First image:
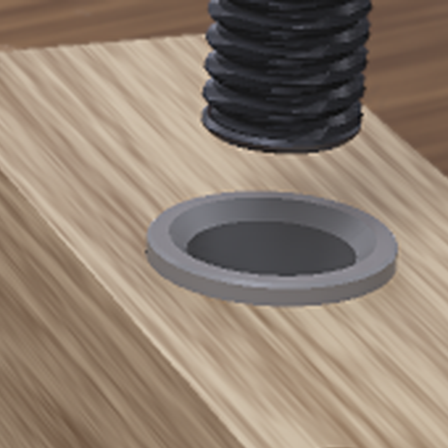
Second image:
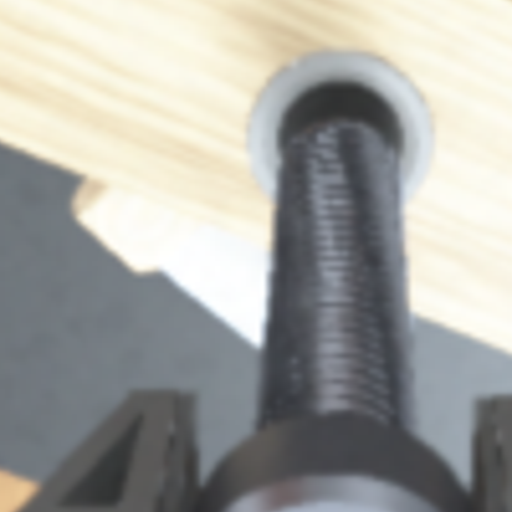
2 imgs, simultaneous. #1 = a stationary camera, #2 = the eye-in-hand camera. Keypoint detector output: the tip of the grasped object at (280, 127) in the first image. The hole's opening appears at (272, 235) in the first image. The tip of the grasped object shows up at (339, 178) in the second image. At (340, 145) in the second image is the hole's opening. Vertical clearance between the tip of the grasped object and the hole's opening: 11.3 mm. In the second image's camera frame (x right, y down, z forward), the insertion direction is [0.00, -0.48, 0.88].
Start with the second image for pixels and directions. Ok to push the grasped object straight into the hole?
Yes. It's lined up and straight, so slide it straight in.
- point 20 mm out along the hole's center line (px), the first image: (287, 41)
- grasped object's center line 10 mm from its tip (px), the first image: (288, 28)
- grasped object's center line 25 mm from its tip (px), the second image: (338, 260)
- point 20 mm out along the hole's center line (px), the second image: (339, 204)
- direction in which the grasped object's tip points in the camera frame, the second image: [0.00, -0.48, 0.88]
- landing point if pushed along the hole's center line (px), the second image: (340, 145)
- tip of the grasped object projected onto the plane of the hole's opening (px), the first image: (272, 235)
